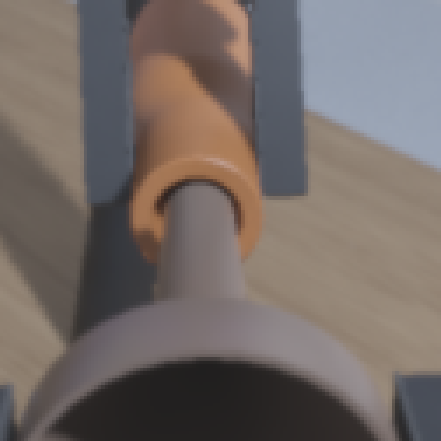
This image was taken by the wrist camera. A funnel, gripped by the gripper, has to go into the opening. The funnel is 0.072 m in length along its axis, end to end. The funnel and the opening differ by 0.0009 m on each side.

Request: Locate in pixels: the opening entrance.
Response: (197, 219)
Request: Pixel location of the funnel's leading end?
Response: (199, 215)
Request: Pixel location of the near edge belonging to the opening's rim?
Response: (196, 176)
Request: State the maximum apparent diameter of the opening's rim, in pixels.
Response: 92 px
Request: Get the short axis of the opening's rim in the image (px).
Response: 84 px
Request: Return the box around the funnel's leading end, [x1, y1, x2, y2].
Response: [164, 183, 233, 246]
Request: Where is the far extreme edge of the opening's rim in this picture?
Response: (198, 261)
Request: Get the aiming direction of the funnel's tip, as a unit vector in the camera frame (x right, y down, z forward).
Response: [-0.01, -0.29, 0.96]
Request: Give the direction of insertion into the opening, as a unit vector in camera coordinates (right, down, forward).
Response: [-0.01, -0.29, 0.96]
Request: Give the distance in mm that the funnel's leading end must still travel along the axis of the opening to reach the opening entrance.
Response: 10.9 mm
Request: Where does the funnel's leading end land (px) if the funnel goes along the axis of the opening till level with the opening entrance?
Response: (198, 186)
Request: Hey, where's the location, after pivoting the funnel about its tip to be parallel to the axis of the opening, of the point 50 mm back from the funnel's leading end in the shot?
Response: (204, 402)
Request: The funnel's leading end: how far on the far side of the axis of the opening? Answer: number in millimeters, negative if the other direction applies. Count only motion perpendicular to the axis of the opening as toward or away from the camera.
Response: -5.5
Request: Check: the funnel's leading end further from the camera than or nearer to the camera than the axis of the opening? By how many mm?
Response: nearer, 5.5 mm
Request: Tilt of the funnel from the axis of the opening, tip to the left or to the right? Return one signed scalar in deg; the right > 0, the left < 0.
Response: 0
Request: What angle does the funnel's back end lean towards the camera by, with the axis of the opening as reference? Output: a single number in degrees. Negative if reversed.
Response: 0
